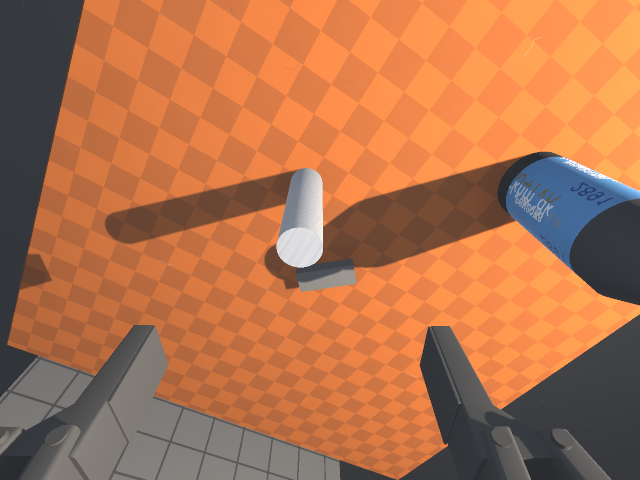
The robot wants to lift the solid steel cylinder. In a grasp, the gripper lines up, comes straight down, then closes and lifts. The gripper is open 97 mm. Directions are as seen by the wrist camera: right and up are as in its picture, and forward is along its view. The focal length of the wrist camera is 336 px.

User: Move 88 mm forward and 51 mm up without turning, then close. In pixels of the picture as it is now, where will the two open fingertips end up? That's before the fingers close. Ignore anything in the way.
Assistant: (227, 221) and (380, 221)

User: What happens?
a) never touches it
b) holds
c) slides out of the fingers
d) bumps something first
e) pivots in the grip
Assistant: b

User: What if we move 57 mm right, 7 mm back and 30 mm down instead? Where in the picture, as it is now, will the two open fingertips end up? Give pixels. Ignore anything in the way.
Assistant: (315, 436) and (590, 437)

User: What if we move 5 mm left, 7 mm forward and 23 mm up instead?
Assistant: (159, 281) and (406, 282)
